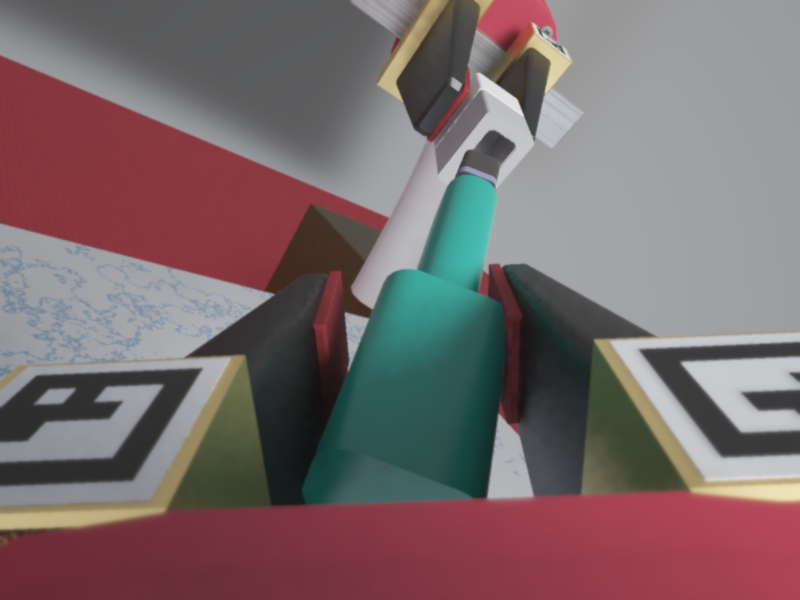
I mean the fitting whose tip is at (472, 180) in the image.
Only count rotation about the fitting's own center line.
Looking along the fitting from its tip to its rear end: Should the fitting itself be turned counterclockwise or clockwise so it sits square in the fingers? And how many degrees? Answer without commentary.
20° clockwise
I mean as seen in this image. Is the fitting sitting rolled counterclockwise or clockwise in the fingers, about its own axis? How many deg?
20° clockwise
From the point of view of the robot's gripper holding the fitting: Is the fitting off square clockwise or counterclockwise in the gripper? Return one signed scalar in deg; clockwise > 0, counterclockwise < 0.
20
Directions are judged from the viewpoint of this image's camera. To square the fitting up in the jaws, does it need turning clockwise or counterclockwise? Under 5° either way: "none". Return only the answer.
Counterclockwise
